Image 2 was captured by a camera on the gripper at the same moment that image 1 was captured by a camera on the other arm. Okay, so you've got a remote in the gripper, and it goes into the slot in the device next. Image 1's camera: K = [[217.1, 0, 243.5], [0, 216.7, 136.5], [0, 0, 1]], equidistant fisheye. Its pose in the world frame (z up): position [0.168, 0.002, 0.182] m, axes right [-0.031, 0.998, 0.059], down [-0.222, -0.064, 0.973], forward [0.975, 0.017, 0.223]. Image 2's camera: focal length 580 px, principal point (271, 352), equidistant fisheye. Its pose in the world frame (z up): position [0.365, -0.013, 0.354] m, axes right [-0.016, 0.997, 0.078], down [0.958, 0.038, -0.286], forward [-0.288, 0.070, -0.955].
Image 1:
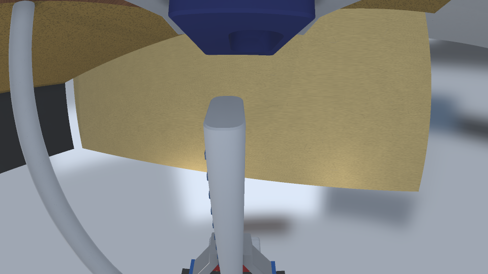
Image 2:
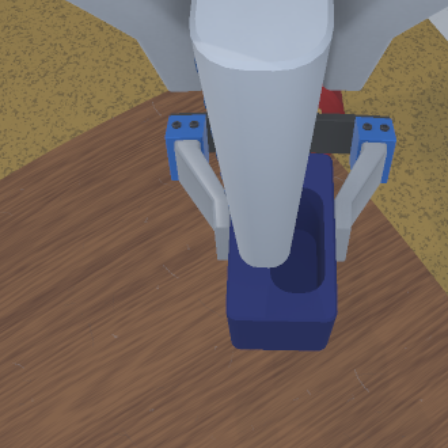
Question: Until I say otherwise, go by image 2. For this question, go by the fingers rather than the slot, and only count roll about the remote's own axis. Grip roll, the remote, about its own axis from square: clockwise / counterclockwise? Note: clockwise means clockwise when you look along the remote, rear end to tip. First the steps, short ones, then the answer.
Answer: Across its tip, its midline runs from (242, 205) to (289, 206)
Square in the fingers, that would run from (242, 205) to (289, 205)
So it's rolled about 2° clockwise
Final answer: Clockwise
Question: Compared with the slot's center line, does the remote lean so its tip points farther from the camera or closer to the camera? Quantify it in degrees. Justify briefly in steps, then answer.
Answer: If it were straight, the remote would be seen about 31° from end-on
It's seen about 16° from end-on
Its rear end leans 31 - 16 = 15° closer to the camera, so its tip points farther from the camera
Final answer: 15° farther
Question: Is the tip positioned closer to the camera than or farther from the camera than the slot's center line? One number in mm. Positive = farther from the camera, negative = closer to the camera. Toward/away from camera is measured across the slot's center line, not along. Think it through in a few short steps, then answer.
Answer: Image 2: tip at (265, 205), slot at (297, 237)
Image 1: tip at (225, 108), slot at (253, 43)
Let g be the gap along the axis, d the offset away from image 2's camera, and s the offset to the right in image 2
s ≈ -11.7 mm
In image 2 it looks 9.4 mm out along the axis: 0.47 g + 0.88 d + 0.05 s = 9.4
In image 1 it looks 28.9 mm out along the axis: 0.98 g - 0.2 d + 0.02 s = 28.9
Solving: g = 28.9 mm, d = -4.1 mm
Final answer: -4.1
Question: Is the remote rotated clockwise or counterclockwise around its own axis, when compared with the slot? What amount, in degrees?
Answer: 1° clockwise
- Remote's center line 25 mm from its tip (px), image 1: (226, 155)
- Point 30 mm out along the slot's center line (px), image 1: (252, 112)
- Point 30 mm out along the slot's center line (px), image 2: (302, 195)
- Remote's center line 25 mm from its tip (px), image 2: (265, 181)
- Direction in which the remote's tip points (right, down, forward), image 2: [-0.01, 0.03, 1.00]
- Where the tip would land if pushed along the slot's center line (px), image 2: (265, 245)
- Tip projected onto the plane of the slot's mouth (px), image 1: (226, 45)
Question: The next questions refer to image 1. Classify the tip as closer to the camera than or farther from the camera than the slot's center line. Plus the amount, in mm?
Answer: 3.7 mm farther
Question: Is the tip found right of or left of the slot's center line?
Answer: Left
